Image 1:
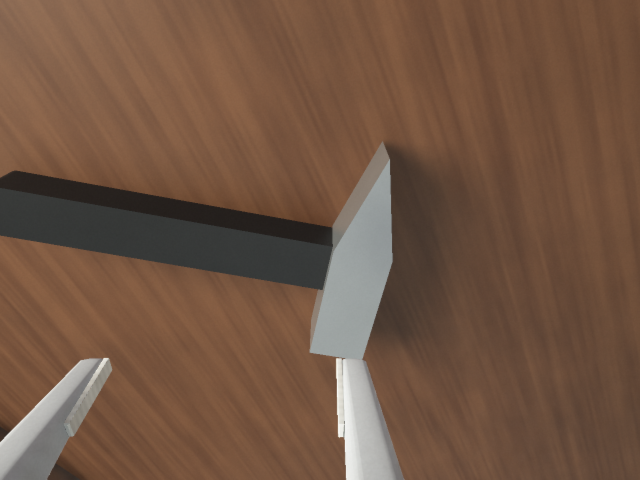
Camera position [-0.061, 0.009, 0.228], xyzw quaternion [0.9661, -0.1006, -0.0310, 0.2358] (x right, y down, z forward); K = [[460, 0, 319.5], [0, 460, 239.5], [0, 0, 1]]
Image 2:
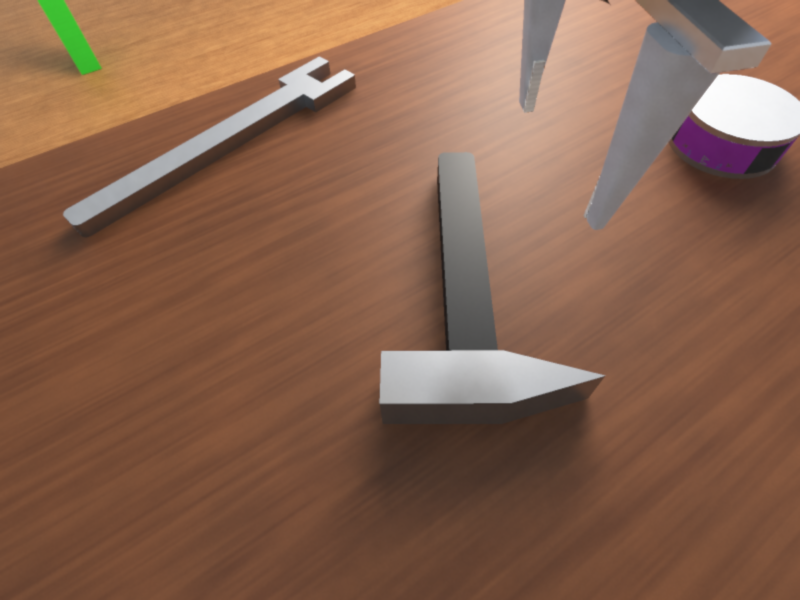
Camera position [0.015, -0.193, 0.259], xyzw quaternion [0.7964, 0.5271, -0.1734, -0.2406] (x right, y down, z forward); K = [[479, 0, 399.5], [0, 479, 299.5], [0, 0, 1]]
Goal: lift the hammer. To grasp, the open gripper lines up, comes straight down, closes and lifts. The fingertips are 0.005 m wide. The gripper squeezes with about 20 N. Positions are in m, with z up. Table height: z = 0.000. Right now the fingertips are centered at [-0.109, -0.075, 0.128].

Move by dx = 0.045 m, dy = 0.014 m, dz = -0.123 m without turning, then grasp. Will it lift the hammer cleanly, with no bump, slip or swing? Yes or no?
No
